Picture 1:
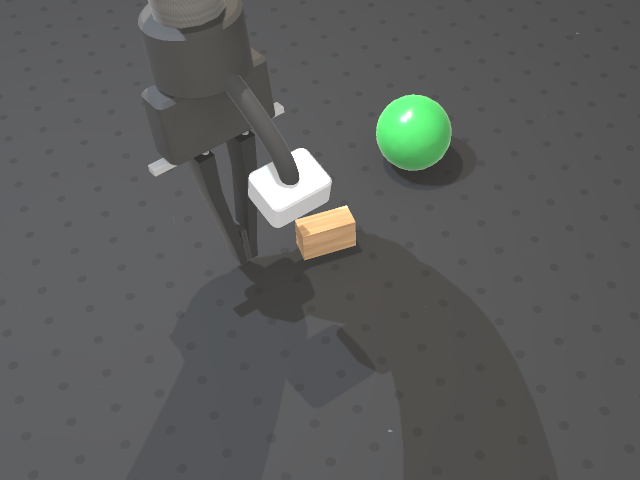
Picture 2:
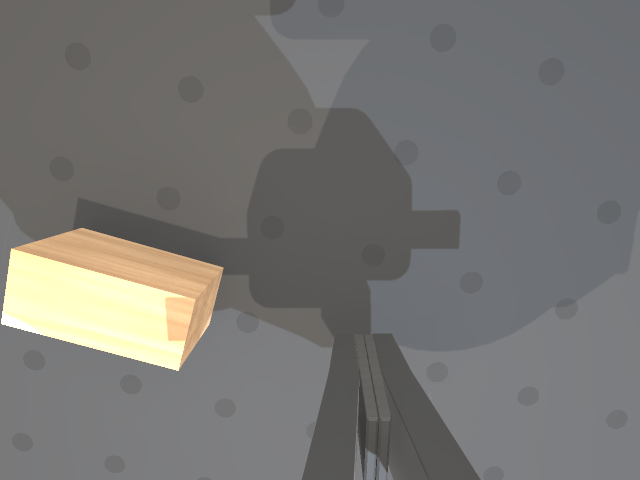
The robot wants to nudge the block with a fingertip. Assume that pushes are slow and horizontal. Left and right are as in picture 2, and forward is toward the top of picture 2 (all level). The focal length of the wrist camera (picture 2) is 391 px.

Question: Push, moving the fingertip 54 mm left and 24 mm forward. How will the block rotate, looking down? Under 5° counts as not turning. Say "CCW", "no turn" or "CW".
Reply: CCW

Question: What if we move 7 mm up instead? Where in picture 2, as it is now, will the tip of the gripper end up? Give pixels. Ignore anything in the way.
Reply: (365, 376)

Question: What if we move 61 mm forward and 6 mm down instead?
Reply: (365, 147)
